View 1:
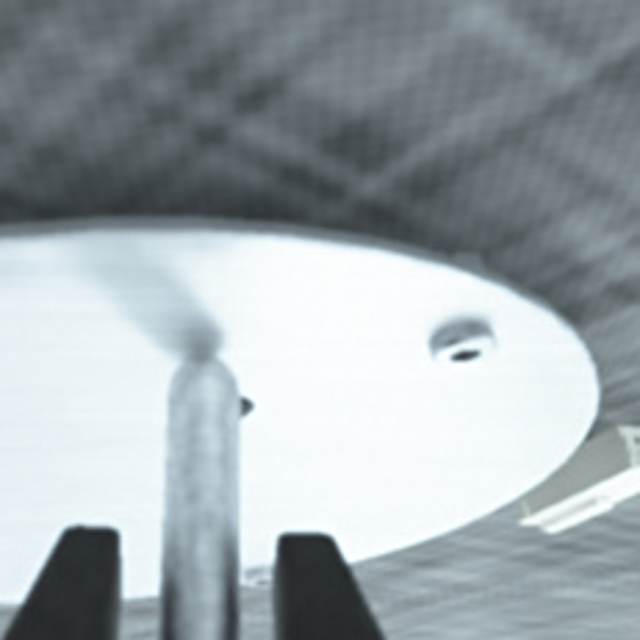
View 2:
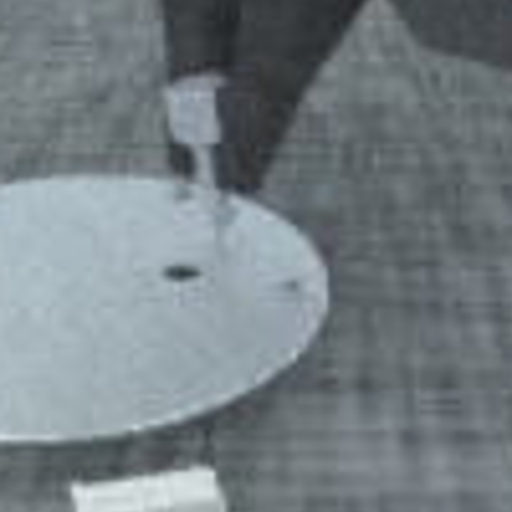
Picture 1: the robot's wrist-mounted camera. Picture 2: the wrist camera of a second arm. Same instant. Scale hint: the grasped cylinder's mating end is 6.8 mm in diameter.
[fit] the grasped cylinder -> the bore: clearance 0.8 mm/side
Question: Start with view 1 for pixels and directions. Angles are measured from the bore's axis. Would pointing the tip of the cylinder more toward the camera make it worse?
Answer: Yes
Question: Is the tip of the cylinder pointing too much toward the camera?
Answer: Yes
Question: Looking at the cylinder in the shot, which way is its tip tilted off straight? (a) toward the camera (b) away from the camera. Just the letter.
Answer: a
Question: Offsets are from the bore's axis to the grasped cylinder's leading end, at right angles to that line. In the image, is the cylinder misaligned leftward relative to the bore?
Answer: Yes
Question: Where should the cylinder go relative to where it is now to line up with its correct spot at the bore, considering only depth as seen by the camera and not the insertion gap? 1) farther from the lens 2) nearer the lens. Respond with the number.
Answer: 1
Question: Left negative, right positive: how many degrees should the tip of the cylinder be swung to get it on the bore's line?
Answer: -6°
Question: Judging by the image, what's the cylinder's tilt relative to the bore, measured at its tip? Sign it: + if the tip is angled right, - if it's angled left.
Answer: 6°
